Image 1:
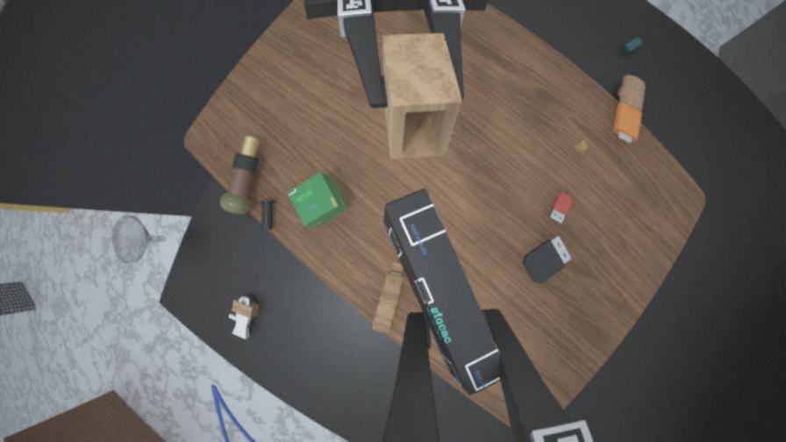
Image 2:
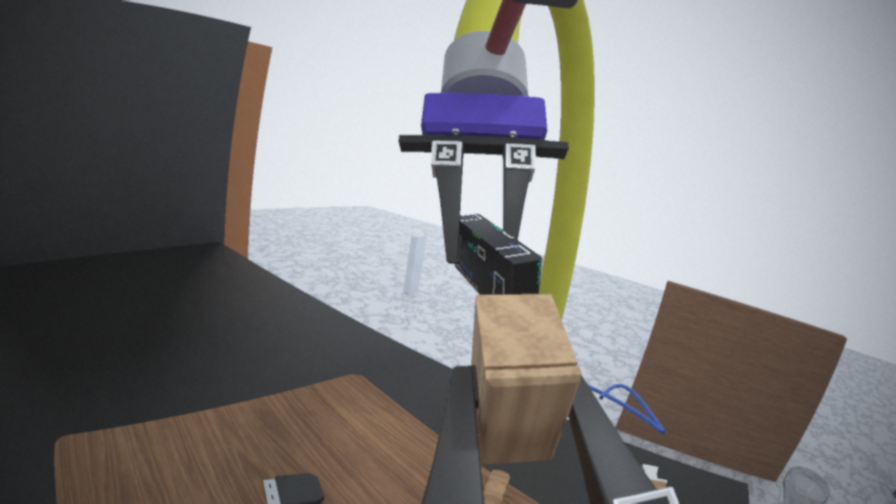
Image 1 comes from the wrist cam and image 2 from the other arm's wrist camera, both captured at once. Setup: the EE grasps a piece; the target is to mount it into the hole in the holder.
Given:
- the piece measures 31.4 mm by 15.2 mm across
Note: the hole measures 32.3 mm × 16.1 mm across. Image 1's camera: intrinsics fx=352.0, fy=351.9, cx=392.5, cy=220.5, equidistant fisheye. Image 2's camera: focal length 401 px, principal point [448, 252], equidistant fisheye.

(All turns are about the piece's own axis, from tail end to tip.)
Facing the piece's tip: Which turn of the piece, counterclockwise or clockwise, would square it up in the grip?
clockwise

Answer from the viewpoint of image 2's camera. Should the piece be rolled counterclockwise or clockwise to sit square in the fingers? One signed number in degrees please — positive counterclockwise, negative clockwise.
-2

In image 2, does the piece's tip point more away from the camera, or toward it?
toward
